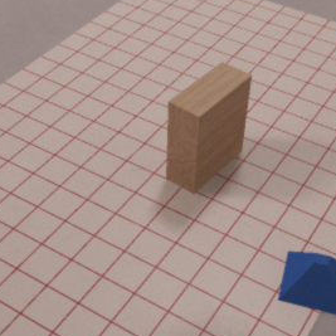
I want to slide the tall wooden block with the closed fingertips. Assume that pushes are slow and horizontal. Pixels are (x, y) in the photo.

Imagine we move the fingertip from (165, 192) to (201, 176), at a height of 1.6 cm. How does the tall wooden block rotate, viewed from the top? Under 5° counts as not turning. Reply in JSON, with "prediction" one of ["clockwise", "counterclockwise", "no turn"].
{"prediction": "counterclockwise"}
